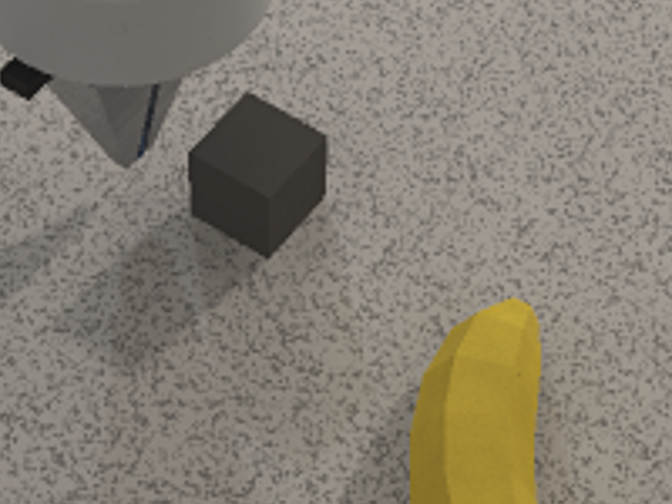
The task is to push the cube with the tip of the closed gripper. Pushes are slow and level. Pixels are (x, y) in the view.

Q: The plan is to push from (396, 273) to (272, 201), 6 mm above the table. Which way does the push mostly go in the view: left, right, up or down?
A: left

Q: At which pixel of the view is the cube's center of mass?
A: (258, 175)

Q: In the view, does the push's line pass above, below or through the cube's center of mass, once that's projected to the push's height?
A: Through it

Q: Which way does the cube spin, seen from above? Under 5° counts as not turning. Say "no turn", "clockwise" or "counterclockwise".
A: no turn
